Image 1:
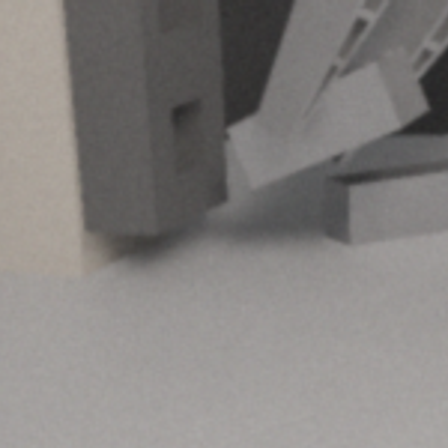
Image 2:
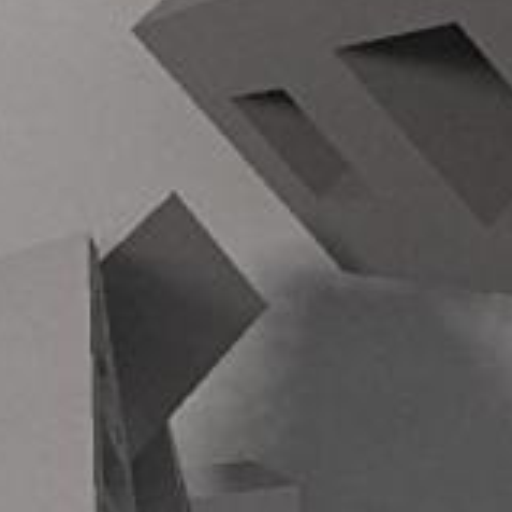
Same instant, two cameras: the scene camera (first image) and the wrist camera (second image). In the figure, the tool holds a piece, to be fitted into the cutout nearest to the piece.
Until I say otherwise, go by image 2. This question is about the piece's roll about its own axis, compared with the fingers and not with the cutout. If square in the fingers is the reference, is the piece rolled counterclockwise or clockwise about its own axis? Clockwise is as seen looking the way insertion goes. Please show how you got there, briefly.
Across its tip, its midline runs from (139, 212) to (230, 323)
Square in the fingers, that would run from (160, 209) to (207, 324)
So it's rolled about 28° counterclockwise
So: Counterclockwise

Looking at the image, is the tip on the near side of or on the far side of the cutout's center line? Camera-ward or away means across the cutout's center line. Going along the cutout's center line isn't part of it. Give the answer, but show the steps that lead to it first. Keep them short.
Image 2: tip at (184, 268), cutout at (302, 147)
Image 1: tip at (254, 150), cutout at (188, 136)
Let g be the gap along the axis, d the offset away from image 2's camera, and s the offset to the right in image 2
s ≈ -0.2 mm
In image 2 it looks 20.7 mm out along the axis: 0.95 g + 0.31 d = 20.7
In image 1 it looks 3.3 mm across the axis (down is positive): 0.9 d - 0.43 s = 3.3
Solving: g = 20.6 mm, d = 3.6 mm
So: Far side

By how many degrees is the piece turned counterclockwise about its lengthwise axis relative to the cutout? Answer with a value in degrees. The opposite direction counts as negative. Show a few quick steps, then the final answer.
Across its tip, its midline runs from (139, 212) to (230, 323)
Matched to the cutout, that would run from (142, 210) to (226, 324)
So it's rolled about 6° counterclockwise
So: 6

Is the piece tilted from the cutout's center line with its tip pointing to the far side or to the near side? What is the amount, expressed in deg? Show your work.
If it were straight, the piece would be seen about 79° from end-on
It's seen about 57° from end-on
Its tail end leans 79 - 57 = 22° to the near side, so its tip points to the far side
So: 22 degrees to the far side

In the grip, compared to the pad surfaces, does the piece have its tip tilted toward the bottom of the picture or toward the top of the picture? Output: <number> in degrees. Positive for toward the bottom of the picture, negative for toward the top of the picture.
0
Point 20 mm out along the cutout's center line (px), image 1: (251, 137)
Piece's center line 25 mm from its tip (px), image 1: (325, 119)
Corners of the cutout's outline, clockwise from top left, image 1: (171, 108), (201, 97), (204, 164), (175, 176)
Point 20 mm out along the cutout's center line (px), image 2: (192, 261)
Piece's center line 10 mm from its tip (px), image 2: (134, 319)
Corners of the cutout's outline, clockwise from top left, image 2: (228, 97), (282, 88), (382, 202), (319, 200)
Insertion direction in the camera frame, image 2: [0.69, -0.65, 0.33]
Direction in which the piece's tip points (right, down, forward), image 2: [0.59, -0.48, 0.65]
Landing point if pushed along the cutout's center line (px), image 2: (295, 152)
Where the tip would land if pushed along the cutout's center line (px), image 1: (190, 149)
